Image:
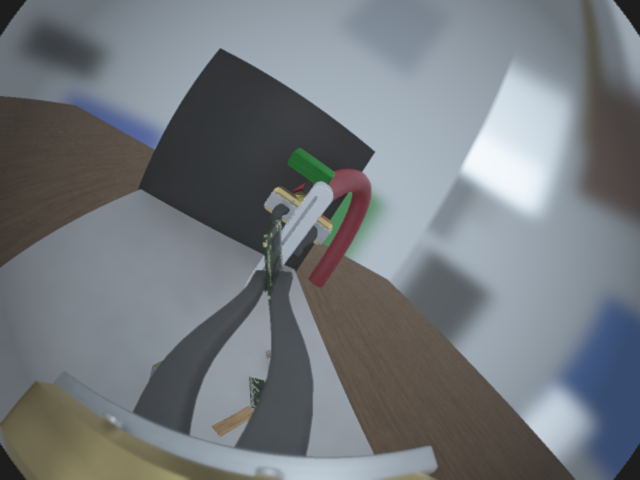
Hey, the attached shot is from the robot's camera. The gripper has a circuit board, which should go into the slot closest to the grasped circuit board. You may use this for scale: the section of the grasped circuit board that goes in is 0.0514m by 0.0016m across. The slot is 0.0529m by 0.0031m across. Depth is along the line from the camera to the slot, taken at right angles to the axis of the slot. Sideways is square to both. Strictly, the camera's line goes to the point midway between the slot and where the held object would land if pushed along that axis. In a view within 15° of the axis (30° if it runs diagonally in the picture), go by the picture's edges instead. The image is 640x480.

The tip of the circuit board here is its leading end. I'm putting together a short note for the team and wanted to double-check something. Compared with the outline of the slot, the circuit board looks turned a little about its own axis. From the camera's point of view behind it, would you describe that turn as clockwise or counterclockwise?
Counterclockwise

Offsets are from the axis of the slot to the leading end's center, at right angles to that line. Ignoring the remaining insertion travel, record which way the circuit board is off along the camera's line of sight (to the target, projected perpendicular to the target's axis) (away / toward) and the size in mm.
Away, 7.5 mm

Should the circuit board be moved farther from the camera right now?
No
